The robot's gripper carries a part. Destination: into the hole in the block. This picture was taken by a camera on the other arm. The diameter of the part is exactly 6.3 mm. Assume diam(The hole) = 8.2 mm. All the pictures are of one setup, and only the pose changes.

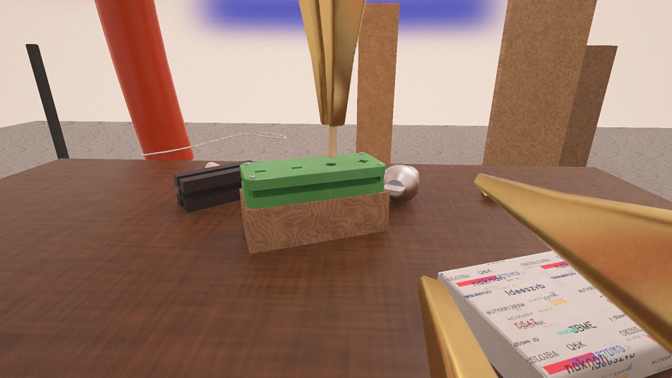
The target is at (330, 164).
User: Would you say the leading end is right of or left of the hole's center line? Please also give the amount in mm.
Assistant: Right, 1.0 mm
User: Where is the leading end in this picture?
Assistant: (332, 157)
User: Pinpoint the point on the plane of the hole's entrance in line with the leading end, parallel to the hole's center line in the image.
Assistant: (332, 167)

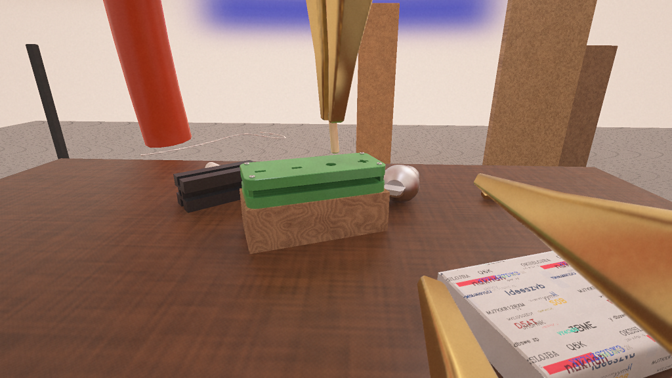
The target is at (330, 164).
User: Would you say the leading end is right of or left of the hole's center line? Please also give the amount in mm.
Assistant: Right, 3.4 mm
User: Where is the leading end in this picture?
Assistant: (335, 153)
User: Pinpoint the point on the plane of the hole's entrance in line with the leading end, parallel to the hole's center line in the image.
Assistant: (335, 164)

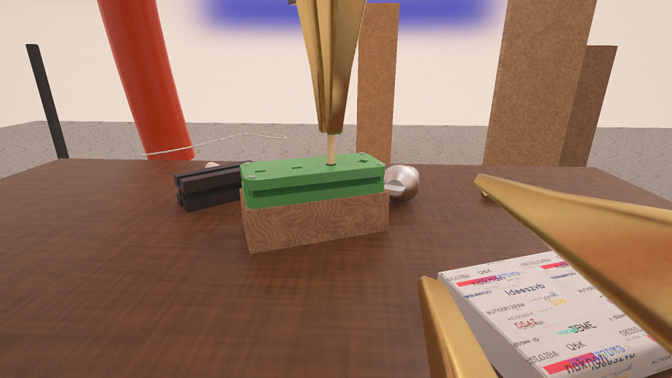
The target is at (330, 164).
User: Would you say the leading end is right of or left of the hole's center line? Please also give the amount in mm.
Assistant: 0.0 mm
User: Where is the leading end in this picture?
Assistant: (330, 164)
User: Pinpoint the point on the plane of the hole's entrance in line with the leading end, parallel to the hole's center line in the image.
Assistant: (330, 164)

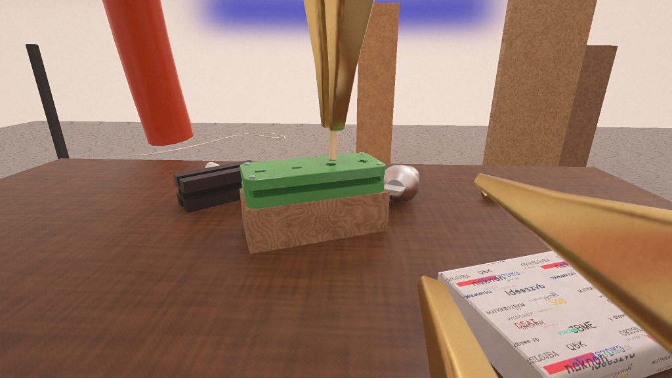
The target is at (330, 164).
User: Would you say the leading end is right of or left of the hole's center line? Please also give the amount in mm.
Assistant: Right, 1.2 mm
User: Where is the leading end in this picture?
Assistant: (332, 160)
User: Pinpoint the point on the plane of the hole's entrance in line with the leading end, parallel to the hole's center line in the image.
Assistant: (332, 164)

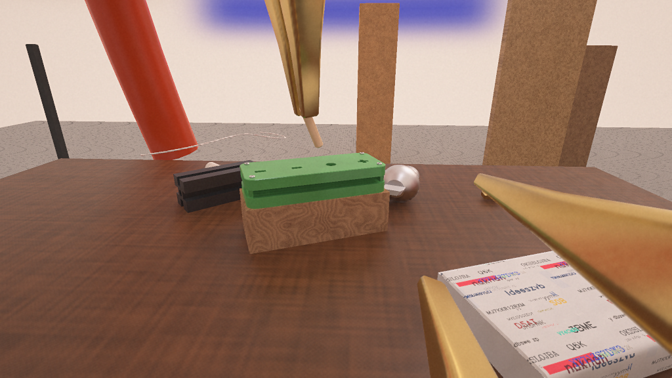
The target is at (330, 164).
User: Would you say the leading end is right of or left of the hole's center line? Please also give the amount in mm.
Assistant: Left, 8.4 mm
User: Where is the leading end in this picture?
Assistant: (319, 146)
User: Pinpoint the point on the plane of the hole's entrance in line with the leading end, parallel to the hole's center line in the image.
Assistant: (319, 171)

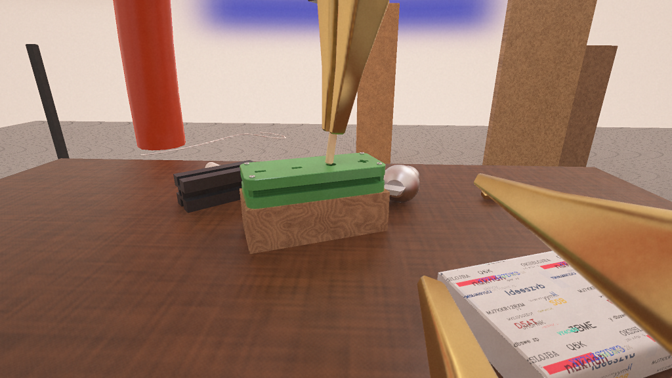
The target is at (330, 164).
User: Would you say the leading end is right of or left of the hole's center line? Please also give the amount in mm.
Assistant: Left, 1.5 mm
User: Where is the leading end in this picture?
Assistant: (328, 163)
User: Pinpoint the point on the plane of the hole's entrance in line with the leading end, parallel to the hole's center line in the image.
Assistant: (328, 164)

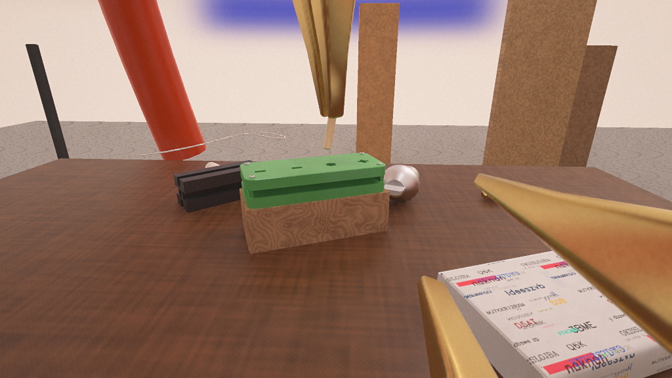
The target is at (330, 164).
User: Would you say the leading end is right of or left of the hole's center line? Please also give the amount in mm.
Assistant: Left, 3.0 mm
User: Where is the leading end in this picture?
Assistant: (327, 149)
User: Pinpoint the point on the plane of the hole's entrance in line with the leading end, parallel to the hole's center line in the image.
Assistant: (327, 165)

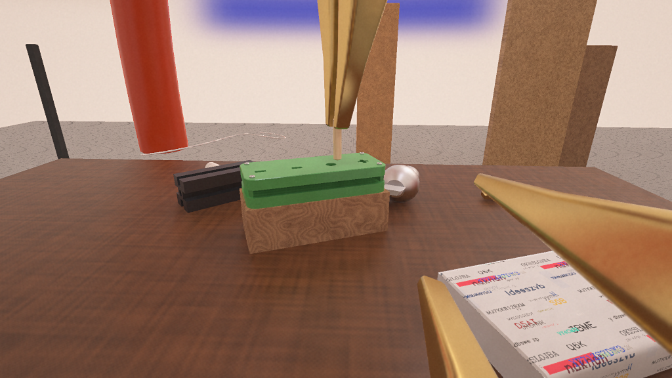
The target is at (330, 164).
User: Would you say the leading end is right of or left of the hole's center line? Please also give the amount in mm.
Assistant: Right, 4.9 mm
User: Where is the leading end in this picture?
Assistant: (337, 159)
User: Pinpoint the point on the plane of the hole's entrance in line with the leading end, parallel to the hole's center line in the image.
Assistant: (337, 166)
